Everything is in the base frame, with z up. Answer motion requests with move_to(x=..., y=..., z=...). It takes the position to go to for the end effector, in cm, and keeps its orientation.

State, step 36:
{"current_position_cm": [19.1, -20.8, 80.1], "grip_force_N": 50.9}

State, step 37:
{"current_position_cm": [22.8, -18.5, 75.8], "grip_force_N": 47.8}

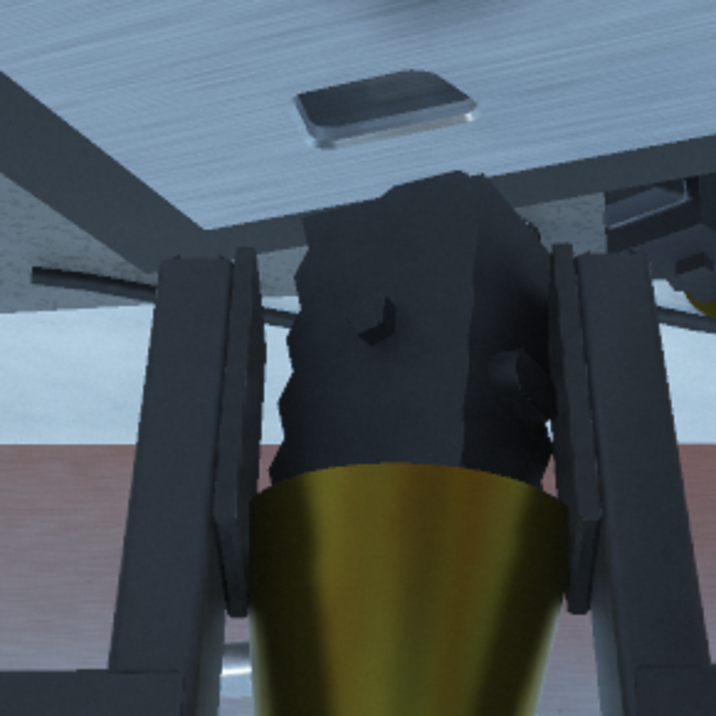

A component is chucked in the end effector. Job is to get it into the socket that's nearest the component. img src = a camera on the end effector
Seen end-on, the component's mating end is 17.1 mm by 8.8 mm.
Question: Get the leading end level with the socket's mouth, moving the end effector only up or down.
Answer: move_to(x=22.8, y=-18.5, z=74.7)
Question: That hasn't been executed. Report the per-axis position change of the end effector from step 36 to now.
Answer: [3.7, 2.3, -4.3]
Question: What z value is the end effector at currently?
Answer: 75.8 cm
